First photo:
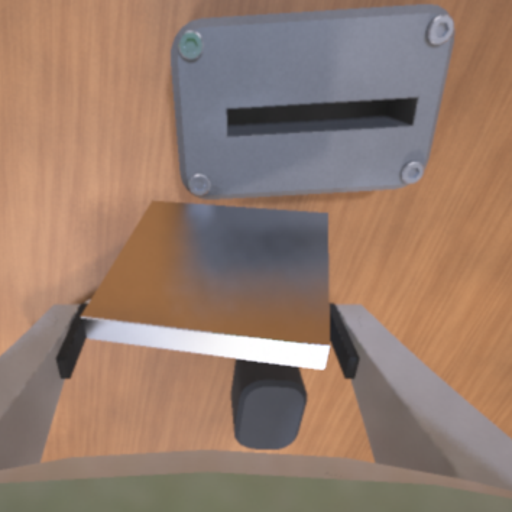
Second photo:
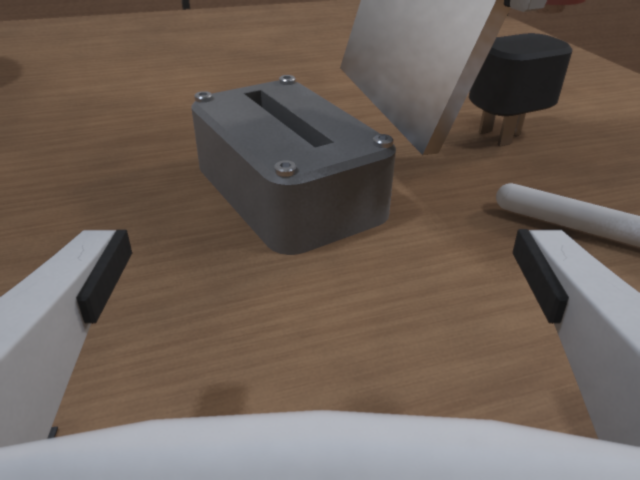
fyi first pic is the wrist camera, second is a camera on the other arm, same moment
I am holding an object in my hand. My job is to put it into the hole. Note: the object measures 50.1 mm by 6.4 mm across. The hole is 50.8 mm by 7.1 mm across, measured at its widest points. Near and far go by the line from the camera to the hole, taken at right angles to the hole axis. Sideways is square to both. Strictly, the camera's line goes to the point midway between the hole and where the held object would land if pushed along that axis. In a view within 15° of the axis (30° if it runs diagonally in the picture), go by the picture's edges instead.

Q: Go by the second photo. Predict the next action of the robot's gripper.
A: Swing the object's tail end 15° left and 6° to the far side, pivoting on its leading end. Turn it 2° counterclockwise, as seen from its tail end. Shift the object 33.0 mm left and 6.2 mm to the far side. Then guide it straight in.

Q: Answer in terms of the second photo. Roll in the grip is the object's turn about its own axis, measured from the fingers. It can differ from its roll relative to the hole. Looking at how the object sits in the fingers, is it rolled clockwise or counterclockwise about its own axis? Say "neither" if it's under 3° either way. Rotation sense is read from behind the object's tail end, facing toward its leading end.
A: neither
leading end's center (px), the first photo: [237, 216]
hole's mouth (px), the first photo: [321, 117]
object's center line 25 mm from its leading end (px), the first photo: [222, 266]
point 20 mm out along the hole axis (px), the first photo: [342, 131]
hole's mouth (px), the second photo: [285, 115]
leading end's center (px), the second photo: [385, 108]
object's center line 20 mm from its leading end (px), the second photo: [408, 50]
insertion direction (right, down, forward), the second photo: [-0.01, 0.80, 0.59]
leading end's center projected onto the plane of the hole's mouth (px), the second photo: [383, 125]
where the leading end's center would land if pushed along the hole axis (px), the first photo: [235, 209]
